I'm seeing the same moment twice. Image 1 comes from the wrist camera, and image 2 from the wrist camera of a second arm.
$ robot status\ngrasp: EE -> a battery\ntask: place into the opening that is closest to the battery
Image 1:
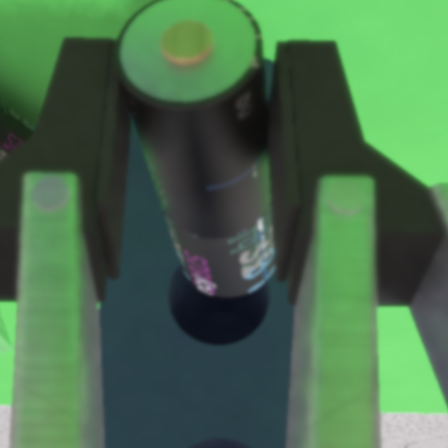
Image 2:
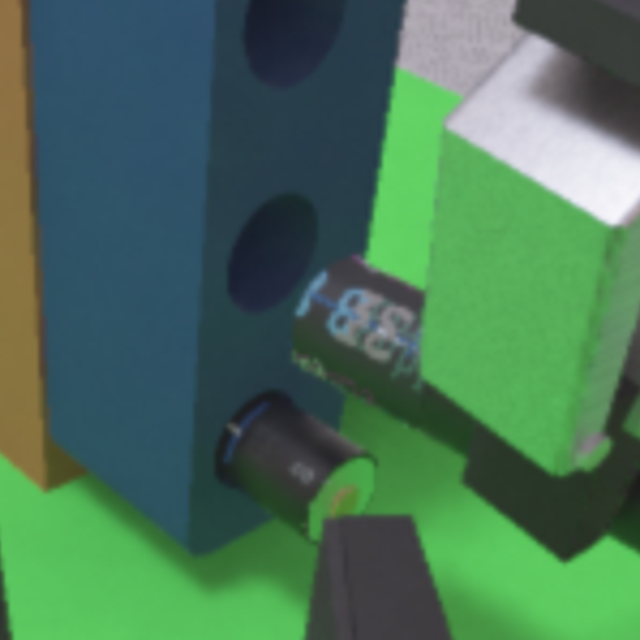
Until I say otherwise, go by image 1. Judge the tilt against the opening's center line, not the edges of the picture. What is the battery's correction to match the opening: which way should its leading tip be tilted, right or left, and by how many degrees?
Left, 4 degrees
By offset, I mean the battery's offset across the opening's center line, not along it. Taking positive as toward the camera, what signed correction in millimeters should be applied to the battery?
+3.2 mm
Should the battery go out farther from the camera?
No
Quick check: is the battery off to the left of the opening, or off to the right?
It's off to the right.
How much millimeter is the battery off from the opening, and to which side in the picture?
2.5 mm to the right
